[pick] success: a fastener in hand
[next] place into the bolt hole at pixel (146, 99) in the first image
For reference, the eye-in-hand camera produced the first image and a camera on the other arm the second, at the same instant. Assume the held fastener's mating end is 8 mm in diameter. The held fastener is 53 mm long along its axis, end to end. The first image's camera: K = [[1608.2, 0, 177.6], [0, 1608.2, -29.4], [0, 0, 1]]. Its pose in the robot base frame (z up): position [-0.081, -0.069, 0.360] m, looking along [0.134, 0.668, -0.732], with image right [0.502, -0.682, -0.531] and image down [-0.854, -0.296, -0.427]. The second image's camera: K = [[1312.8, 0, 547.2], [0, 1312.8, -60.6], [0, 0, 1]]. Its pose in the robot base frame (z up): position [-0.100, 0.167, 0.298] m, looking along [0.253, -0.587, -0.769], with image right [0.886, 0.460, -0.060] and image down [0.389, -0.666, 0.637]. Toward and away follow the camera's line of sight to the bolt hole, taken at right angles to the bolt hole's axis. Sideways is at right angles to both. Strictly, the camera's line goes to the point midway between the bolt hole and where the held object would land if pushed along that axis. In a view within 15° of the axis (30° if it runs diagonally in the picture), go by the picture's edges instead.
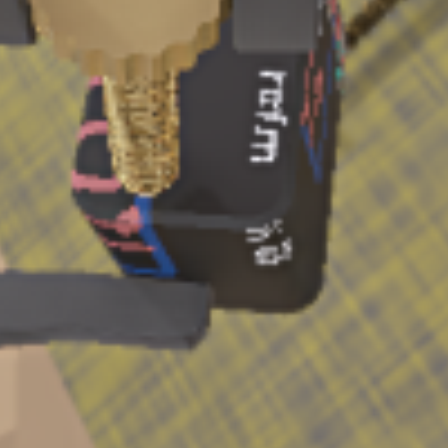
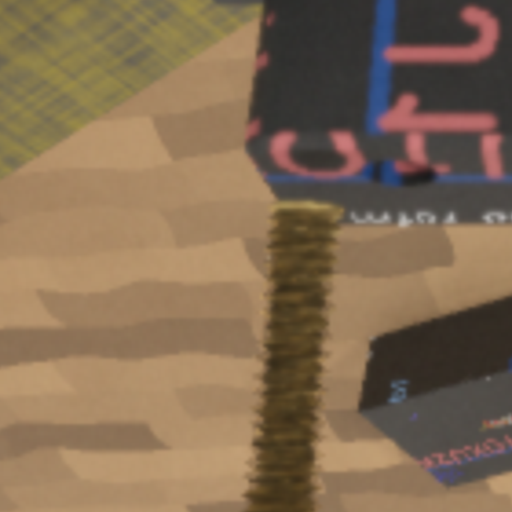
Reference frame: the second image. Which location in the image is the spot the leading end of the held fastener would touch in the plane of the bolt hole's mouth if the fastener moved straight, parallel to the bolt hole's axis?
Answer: (309, 179)

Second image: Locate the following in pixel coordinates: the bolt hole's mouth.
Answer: (399, 173)

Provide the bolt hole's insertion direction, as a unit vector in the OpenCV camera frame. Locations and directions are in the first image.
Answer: [0.19, 0.48, 0.85]

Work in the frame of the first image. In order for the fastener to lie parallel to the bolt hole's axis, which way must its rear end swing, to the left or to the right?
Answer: Left

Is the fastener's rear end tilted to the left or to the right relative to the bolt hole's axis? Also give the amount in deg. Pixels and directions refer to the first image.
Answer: 8 degrees right

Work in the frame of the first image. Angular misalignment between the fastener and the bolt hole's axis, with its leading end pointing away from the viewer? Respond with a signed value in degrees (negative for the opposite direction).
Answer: 7

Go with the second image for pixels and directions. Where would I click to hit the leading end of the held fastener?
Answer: (306, 205)

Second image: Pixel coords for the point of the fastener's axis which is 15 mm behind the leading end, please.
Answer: (293, 354)

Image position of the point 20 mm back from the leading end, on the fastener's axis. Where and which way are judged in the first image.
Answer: (141, 101)

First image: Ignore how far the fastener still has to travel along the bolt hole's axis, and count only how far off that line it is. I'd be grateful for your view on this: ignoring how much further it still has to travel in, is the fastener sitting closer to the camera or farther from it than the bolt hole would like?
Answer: closer

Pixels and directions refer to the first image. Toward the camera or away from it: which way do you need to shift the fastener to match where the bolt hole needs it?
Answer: Away

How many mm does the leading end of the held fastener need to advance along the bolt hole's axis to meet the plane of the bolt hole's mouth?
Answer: 2.9 mm

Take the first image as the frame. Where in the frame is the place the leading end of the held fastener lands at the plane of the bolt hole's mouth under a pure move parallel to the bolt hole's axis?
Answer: (151, 174)

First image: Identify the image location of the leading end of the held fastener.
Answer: (146, 165)

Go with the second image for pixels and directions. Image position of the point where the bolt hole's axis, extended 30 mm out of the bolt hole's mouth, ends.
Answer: (378, 480)

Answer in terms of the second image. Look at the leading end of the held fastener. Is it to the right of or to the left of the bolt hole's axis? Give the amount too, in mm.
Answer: 9.4 mm left
